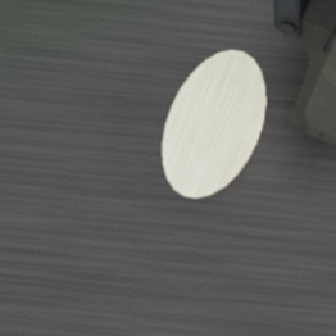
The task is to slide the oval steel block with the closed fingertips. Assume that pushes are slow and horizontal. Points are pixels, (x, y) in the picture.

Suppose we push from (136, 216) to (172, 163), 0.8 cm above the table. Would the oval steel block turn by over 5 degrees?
No
